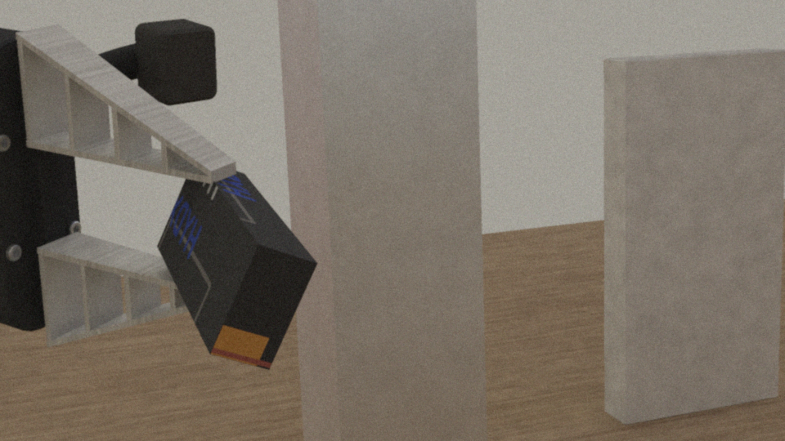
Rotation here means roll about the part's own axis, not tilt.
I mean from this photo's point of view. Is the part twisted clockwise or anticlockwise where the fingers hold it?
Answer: clockwise
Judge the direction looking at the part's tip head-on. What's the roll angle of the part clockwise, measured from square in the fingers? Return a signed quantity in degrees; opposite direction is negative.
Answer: 25
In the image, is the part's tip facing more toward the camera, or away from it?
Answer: toward
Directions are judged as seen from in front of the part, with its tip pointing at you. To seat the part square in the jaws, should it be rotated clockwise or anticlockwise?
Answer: anticlockwise
